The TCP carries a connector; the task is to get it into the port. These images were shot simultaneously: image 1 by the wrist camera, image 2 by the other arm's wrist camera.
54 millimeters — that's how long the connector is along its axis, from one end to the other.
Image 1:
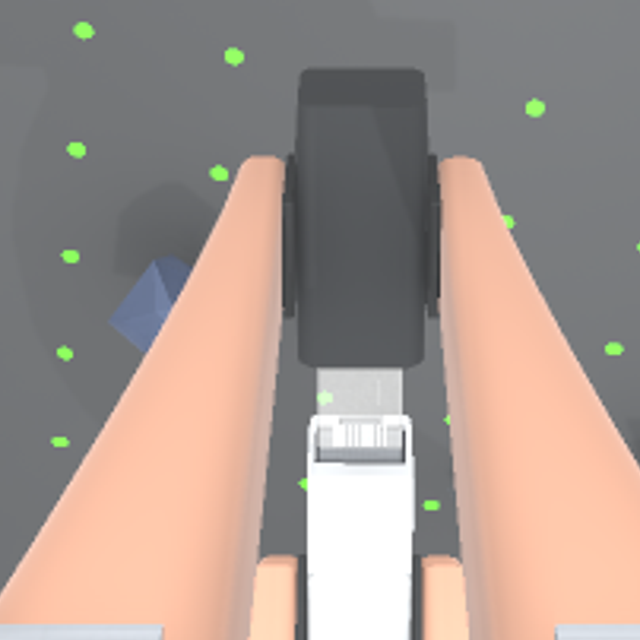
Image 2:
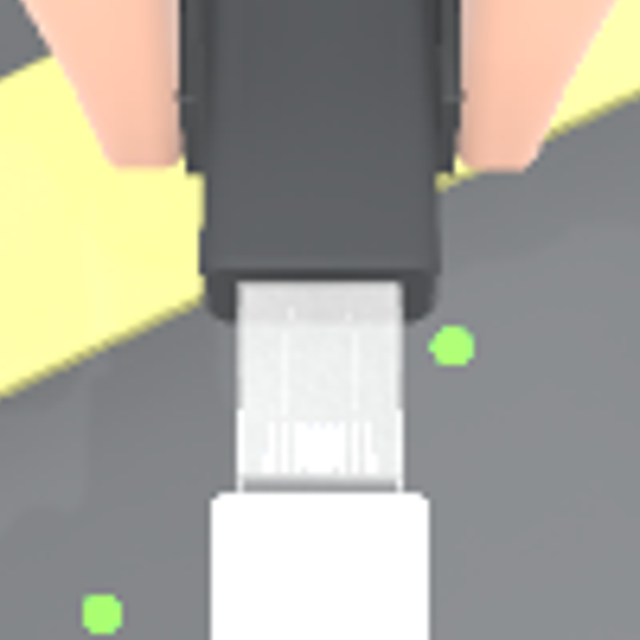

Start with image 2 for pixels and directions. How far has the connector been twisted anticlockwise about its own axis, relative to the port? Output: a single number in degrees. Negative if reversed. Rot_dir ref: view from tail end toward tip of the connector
0
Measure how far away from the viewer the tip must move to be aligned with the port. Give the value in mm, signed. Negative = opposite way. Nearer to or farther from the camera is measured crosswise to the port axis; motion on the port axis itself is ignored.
0.0
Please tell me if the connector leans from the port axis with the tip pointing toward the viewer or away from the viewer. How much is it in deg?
0 deg
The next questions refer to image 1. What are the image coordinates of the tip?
(360, 433)
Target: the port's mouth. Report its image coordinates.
(360, 444)
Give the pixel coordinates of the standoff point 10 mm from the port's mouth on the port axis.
(360, 384)
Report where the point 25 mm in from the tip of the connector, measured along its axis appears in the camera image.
(361, 278)
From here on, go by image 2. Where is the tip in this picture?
(319, 494)
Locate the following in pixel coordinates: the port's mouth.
(320, 519)
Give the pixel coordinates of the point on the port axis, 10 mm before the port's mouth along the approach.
(320, 385)
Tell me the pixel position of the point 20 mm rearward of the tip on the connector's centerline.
(319, 232)
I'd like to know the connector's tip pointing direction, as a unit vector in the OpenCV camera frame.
[0.00, 0.93, -0.37]
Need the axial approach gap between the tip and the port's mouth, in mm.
1.9 mm
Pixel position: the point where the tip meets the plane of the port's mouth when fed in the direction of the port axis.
(319, 519)
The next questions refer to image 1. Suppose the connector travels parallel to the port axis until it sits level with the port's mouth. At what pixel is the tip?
(360, 444)
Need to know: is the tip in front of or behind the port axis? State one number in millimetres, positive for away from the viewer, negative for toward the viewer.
0.0
